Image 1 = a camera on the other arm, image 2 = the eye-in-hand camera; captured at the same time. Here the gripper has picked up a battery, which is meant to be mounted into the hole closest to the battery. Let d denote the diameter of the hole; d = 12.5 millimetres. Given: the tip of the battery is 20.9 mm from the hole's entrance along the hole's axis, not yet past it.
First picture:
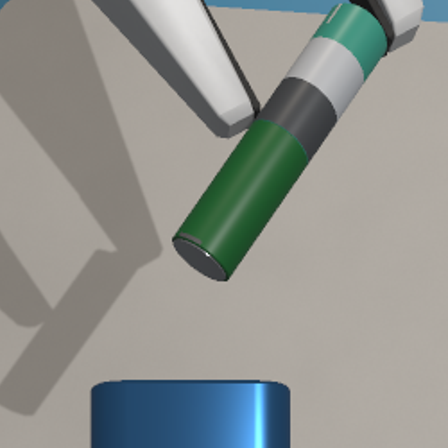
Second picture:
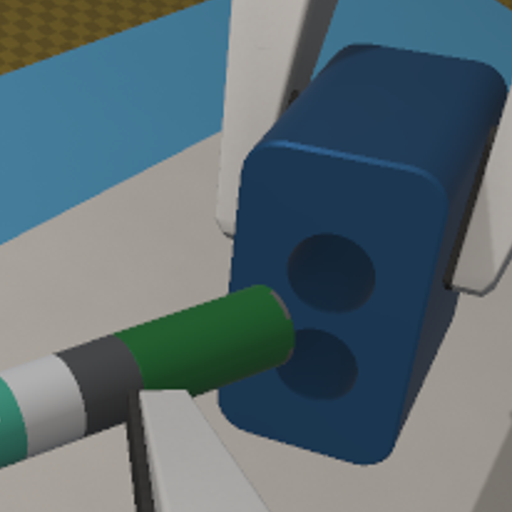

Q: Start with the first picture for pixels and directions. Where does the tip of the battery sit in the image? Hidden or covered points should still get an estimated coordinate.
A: (199, 261)

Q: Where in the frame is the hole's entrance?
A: (186, 401)

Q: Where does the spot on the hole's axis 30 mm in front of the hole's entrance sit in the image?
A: (186, 210)

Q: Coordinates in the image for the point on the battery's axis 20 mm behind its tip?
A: (272, 155)

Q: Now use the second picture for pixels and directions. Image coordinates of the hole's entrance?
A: (330, 274)

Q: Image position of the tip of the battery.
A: (270, 324)

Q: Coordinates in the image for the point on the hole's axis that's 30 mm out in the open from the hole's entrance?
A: (257, 389)

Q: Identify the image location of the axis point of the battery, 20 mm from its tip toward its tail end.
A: (134, 372)

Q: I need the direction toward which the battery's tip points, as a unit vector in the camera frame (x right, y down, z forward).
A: [0.88, -0.32, 0.34]

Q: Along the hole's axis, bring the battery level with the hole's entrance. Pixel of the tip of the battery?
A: (320, 249)

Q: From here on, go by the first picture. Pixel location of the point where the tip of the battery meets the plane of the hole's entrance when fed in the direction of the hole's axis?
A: (199, 398)

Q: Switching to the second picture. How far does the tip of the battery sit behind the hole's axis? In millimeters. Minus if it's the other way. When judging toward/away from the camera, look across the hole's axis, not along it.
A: -2.5

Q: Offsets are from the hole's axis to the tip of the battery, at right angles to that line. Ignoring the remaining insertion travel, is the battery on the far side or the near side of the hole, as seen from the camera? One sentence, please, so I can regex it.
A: It is on the near side.

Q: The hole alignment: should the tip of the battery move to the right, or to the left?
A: right

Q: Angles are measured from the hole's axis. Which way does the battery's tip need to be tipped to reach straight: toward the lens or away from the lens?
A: Away from the lens, by 15°.

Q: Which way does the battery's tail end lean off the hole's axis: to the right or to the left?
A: left

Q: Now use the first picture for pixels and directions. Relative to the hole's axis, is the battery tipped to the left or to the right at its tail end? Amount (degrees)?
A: 34° right

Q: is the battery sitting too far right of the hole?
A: yes

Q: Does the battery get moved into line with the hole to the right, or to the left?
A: left

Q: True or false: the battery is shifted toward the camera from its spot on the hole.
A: True

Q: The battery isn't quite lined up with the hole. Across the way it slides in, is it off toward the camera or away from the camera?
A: toward
